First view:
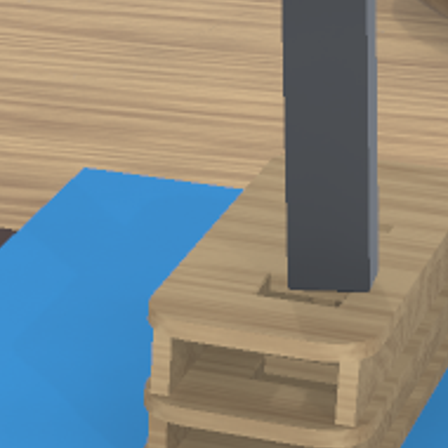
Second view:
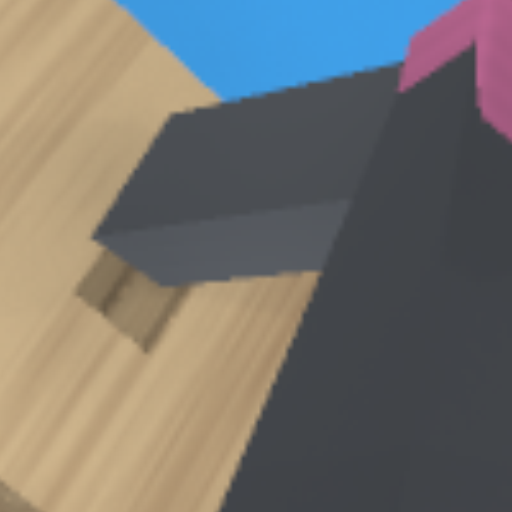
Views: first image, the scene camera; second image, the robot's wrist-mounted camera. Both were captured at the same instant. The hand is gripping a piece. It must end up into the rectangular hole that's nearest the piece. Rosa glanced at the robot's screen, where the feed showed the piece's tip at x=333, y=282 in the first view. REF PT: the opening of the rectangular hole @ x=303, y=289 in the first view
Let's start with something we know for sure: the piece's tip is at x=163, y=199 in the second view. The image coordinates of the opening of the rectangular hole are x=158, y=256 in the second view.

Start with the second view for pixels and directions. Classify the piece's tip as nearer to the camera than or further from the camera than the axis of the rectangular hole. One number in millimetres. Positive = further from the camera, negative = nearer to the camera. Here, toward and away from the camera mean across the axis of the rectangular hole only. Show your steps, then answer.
The second view: leading end at x=163, y=199, rectangular hole at x=158, y=256
The first view: leading end at x=333, y=282, rectangular hole at x=303, y=289
Let g be the gap along the axis, d the offset away from the second view's camera, and s the offset downward in the second view
s ≈ -5.0 mm
In the second view it looks 0.8 mm out along the axis: 0.52 g + 0.85 d + 0.02 s = 0.8
In the first view it looks 1.5 mm out along the axis: 0.93 g - 0.3 d - 0.21 s = 1.5
Solving: g = 0.7 mm, d = 0.6 mm
Answer: +0.6
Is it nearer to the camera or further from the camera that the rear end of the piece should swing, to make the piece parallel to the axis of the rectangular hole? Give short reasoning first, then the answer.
If it were straight, the piece would be seen about 32° from end-on
It's seen about 28° from end-on
Its rear end leans 32 - 28 = 4° nearer to the camera, so its leading end points further from the camera
Answer: further
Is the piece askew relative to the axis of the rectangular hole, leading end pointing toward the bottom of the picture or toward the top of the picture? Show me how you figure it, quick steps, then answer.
Leading end at x=163, y=199
30 mm back along its center line: x=337, y=170
If it were straight, that would be at x=352, y=144
The difference has a component of 21.7 px toward the bottom of the picture
At about 11.83 px/mm, that's 21.7 / 11.83 = 1.8 mm
Its rear end leans asin(1.8 / 30) = 3° that way, so its leading end points toward the top of the picture
Answer: up
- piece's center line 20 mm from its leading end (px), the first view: x=331, y=161
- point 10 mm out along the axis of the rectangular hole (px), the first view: x=307, y=230
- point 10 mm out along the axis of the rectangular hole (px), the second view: x=217, y=240
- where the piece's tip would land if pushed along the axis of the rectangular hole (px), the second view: x=160, y=200
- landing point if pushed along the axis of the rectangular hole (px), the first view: x=333, y=286
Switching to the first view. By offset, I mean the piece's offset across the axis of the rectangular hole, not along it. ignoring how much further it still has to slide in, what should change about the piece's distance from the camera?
make it closer
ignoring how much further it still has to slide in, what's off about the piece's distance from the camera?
it's too far
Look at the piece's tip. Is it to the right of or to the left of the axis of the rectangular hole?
right
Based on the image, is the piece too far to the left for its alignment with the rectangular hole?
No
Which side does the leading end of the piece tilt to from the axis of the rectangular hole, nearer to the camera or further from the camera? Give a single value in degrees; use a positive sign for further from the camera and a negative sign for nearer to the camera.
-1
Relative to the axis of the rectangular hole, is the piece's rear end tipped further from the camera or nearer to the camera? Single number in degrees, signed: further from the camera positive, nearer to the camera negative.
+1
